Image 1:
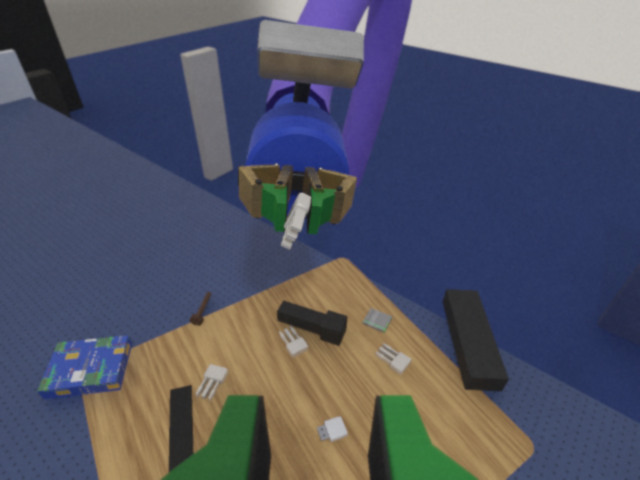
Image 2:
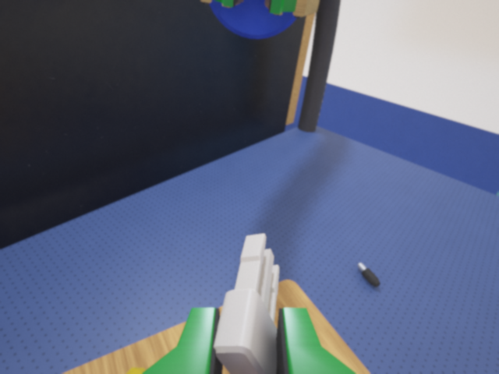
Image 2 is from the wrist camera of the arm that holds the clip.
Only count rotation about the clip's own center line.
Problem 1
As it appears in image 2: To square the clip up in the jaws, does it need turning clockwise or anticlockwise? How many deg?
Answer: clockwise, 19°
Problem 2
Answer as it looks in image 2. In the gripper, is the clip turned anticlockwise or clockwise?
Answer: anticlockwise
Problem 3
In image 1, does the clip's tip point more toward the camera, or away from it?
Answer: toward
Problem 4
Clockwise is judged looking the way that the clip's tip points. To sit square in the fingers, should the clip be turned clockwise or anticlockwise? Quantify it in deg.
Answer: clockwise, 19°
